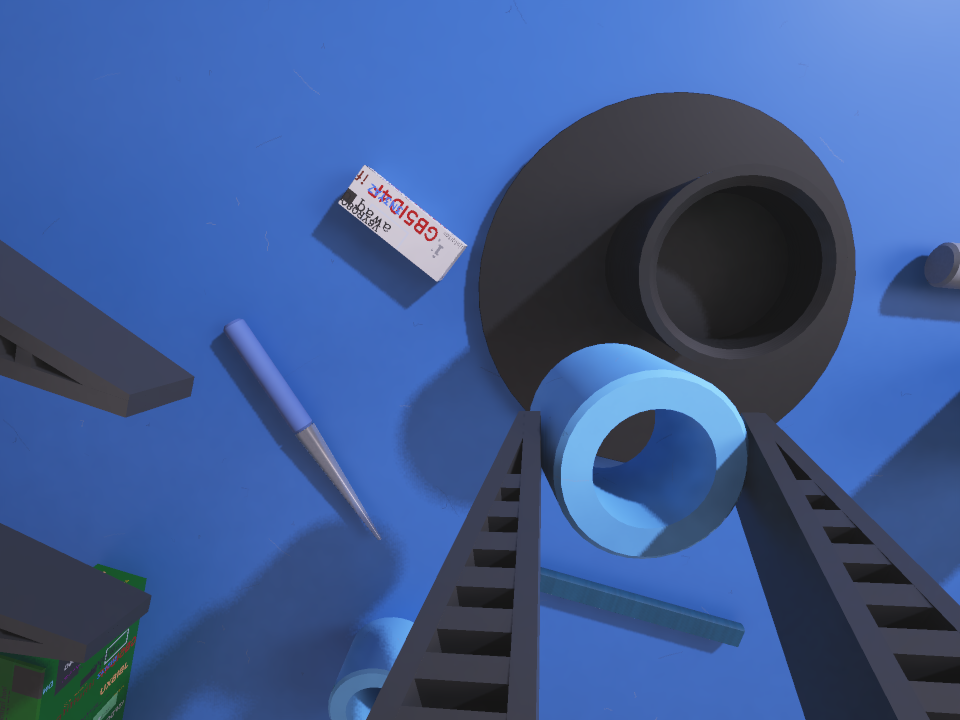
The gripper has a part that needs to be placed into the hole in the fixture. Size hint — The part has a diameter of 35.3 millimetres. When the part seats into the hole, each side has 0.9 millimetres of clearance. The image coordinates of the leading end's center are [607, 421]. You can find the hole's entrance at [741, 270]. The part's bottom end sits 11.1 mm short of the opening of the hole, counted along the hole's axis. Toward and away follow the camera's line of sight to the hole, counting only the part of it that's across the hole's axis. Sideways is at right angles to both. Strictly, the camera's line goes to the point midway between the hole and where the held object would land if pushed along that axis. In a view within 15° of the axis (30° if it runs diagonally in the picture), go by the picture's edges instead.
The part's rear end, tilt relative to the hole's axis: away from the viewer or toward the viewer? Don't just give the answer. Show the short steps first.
Leading end at [607, 421]
20 mm back along its center line: [638, 453]
If it were straight, that would be at [623, 453]
The difference has a component of 12.6 px away from the viewer
At about 5.24 px/mm, that's 12.6 / 5.24 = 2.4 mm
Its rear end leans asin(2.4 / 20) = 7° that way, so its leading end points toward the viewer
=> Away
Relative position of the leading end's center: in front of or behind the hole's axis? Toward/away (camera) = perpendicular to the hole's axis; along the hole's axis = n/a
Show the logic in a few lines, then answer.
Leading end at [607, 421], hole at [741, 270]
Gap along the axis ≈ 11.1 mm
Pushed straight in, it lands at [599, 407]
Its miss has a component of 38.7 px toward the viewer
Scale that way ≈ 4.19 px/mm
Offset = 38.7 / 4.19 = 9.2 mm
=> In front
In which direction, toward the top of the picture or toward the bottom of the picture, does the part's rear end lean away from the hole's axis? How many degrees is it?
4 degrees up
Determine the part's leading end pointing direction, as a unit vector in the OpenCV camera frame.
[-0.08, -0.21, 0.97]
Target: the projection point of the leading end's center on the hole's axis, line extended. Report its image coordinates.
[762, 272]
